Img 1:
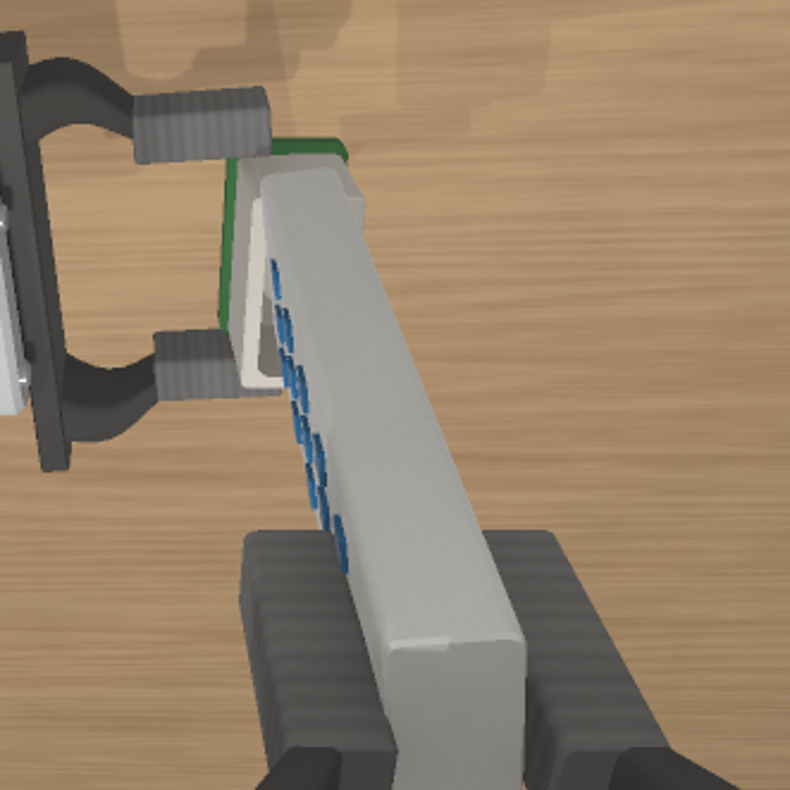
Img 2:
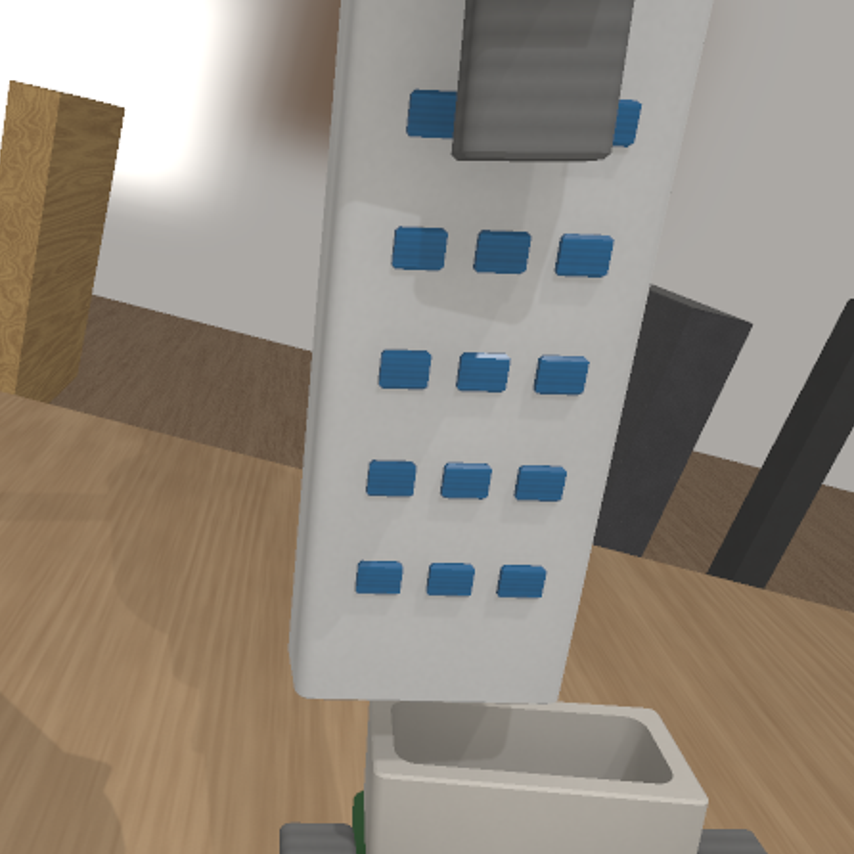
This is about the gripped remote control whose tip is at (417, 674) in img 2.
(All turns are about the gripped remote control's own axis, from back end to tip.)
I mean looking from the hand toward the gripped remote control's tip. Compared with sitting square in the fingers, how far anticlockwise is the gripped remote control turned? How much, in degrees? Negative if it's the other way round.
8.9
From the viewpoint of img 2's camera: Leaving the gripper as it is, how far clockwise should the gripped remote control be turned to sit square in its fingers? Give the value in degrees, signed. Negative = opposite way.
8.9
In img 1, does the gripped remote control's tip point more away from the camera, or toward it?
away
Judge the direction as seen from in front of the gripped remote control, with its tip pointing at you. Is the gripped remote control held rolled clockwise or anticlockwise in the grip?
clockwise
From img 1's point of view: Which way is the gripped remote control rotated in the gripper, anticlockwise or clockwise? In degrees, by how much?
anticlockwise, 8.9 degrees
